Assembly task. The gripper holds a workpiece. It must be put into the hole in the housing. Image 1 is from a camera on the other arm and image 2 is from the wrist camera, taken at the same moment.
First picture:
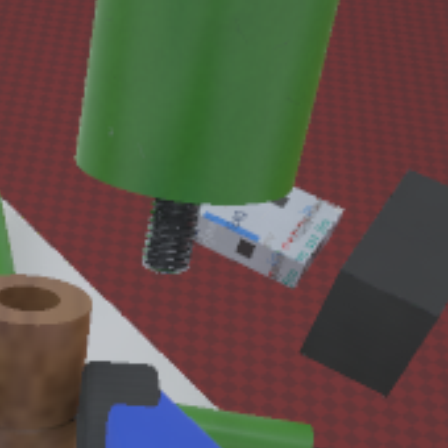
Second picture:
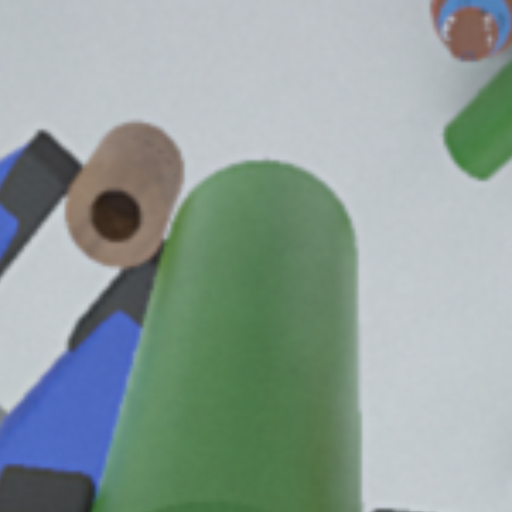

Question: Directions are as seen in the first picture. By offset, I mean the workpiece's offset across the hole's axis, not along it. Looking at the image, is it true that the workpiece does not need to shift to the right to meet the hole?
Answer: Yes

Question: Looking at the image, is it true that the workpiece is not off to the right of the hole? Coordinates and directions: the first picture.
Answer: No

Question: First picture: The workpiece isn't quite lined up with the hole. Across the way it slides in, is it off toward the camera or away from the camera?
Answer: away

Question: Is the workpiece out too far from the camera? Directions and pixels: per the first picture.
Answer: Yes

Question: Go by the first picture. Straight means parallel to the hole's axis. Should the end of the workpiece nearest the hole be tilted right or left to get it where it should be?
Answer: right

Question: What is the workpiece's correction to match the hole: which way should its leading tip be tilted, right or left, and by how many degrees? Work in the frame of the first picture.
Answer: Right, 2 degrees
